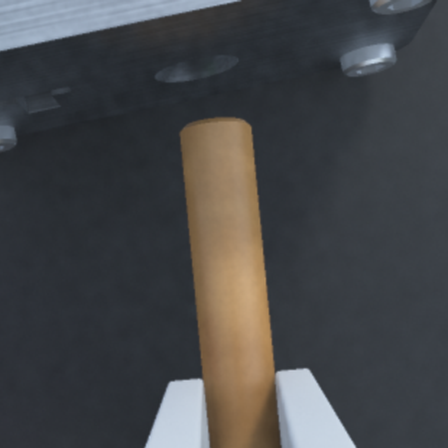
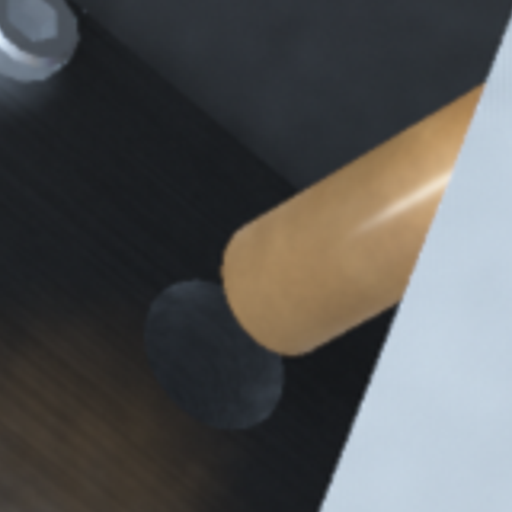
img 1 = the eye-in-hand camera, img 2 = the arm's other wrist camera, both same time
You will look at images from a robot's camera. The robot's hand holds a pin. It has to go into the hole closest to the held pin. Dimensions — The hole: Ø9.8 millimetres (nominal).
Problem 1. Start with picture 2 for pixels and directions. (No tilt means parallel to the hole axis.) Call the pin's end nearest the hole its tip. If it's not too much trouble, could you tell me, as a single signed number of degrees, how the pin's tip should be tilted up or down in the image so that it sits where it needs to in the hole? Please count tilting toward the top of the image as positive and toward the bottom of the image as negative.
-7°
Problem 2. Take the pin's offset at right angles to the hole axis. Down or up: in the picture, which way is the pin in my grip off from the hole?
up
